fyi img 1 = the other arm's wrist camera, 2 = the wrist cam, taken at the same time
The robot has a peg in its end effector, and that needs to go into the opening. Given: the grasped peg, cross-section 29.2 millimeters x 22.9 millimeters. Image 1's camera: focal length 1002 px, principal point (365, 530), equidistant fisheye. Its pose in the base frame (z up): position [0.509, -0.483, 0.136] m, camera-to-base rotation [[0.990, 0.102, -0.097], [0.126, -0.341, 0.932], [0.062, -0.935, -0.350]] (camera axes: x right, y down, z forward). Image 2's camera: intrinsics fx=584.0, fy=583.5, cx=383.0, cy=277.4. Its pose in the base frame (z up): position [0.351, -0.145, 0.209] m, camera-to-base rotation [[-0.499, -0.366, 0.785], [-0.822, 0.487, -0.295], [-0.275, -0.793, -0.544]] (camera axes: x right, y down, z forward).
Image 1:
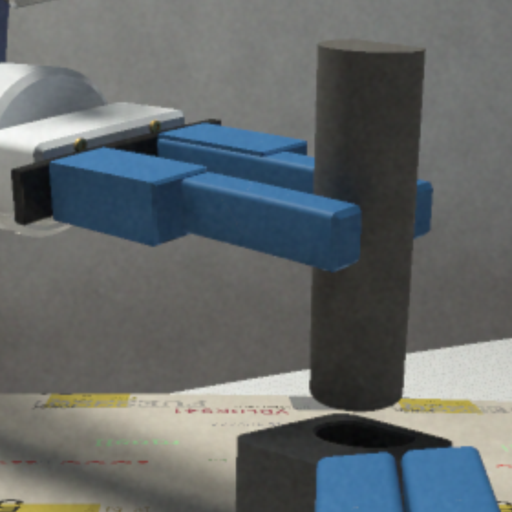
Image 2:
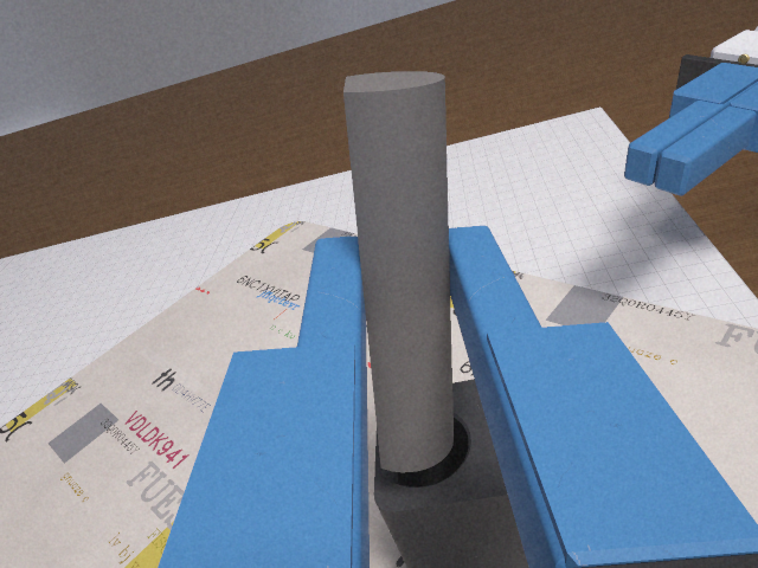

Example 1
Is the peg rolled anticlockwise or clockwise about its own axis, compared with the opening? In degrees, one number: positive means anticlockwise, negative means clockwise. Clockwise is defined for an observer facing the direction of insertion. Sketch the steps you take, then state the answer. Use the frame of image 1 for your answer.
Across its tip, its midline runs from (319, 376) to (394, 404)
Matched to the opening, that would run from (321, 375) to (392, 405)
So it's rolled about 5° anticlockwise
So: 5
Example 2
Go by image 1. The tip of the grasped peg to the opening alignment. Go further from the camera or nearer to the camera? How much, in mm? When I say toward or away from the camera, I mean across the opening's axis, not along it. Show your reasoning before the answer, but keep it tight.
Image 1: tip at (356, 390), opening at (364, 433)
Image 2: tip at (406, 437), opening at (422, 444)
Let g be the gap along the axis, d the offset away from image 1's camera, and s the offset to the right in image 1
s ≈ -3.3 mm
In image 1 it looks 13.3 mm out along the axis: 0.97 g + 0.26 d = 13.3
In image 2 it looks -3.9 mm across the axis (right is positive): -0.91 d - 0.42 s = -3.9
Solving: g = 12.2 mm, d = 5.8 mm
So: nearer, 5.8 mm
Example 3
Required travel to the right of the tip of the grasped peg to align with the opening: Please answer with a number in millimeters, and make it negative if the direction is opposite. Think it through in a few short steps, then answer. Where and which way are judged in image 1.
Tip at (356, 390), opening at (364, 433)
Gap along the axis ≈ 12.2 mm
Pushed straight in, it lands at (354, 427)
Its miss has a component of 10.6 px to the left
Scale that way ≈ 3.21 px/mm
Offset = 10.6 / 3.21 = 3.3 mm
So: 3.3
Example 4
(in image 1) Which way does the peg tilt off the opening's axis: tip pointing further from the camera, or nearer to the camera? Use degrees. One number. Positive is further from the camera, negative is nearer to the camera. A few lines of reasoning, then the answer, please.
If it were straight, the peg would be seen about 77° from end-on
It's seen about 63° from end-on
Its rear end leans 77 - 63 = 14° nearer to the camera, so its tip points further from the camera
So: 14
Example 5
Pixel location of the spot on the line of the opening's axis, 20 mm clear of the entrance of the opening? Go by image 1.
(368, 370)
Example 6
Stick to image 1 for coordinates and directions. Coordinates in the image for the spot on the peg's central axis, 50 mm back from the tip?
(363, 237)
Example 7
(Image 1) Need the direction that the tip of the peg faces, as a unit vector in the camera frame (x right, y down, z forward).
[-0.04, 0.82, 0.57]
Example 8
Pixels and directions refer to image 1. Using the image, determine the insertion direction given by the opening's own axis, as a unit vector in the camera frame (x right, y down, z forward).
[-0.06, 0.93, 0.35]
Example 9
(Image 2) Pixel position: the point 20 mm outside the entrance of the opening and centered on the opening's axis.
(407, 404)
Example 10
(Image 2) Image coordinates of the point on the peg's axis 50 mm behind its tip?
(396, 296)
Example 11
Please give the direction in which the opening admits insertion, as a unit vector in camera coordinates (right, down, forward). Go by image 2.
[0.27, 0.79, 0.54]
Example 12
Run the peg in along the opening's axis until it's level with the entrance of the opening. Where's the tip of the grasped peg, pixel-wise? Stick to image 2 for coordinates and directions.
(416, 461)
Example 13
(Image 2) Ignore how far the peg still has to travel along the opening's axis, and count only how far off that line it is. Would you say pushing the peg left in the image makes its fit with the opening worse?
Yes
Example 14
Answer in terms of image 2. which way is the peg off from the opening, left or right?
left
